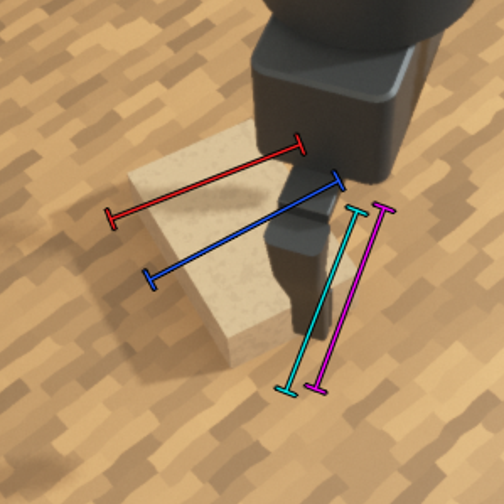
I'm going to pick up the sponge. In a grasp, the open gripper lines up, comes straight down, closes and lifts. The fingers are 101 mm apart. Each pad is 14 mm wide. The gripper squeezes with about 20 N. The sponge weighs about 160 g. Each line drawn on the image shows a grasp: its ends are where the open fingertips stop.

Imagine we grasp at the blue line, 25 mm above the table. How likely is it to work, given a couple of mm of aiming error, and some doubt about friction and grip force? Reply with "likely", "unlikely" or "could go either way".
likely
